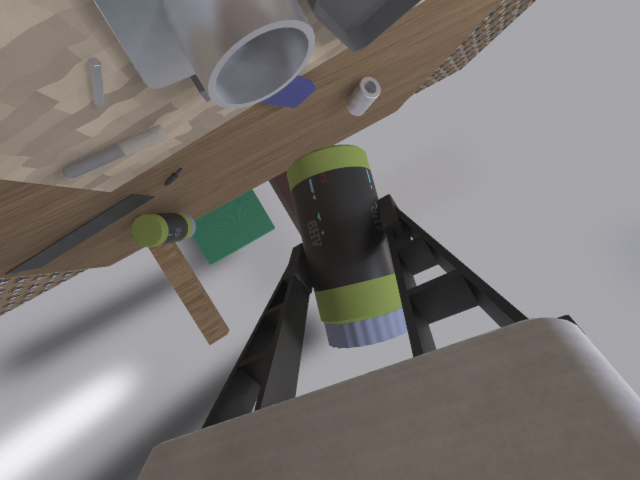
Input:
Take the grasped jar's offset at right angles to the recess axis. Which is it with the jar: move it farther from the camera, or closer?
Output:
Move it closer to the camera, 15.8 mm.

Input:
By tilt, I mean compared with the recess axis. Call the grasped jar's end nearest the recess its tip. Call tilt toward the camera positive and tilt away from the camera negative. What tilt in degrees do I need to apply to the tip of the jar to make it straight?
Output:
+13°

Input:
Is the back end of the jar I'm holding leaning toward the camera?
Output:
Yes.

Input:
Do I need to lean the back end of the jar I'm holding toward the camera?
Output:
No.

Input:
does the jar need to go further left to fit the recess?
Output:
yes

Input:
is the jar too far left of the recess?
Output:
no

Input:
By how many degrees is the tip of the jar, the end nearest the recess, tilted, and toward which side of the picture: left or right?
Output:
15° to the right

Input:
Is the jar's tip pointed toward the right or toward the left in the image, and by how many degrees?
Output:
Toward the right, 15°

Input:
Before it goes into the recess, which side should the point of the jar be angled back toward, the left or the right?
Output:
It should be angled back toward the left.
